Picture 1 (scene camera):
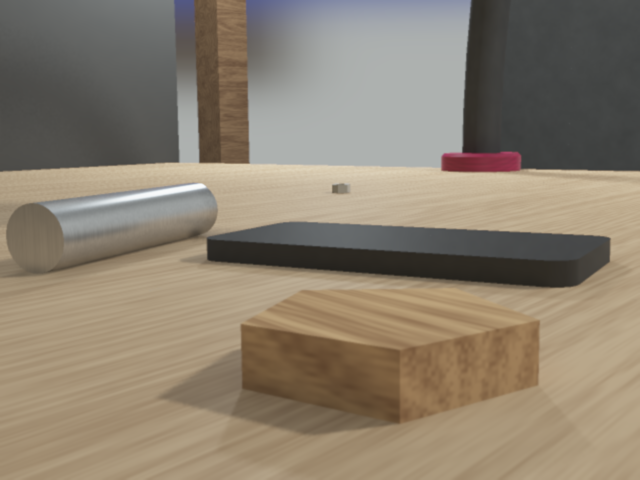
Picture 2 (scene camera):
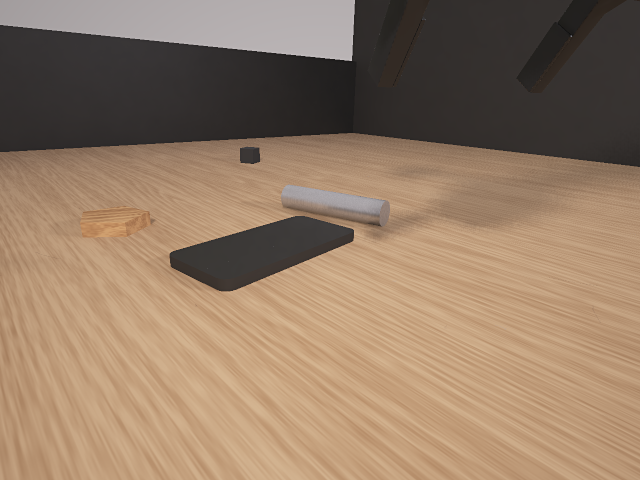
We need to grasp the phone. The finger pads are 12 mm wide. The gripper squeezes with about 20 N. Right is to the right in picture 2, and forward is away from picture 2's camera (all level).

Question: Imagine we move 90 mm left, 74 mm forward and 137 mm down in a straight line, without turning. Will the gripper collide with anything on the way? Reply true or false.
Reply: true
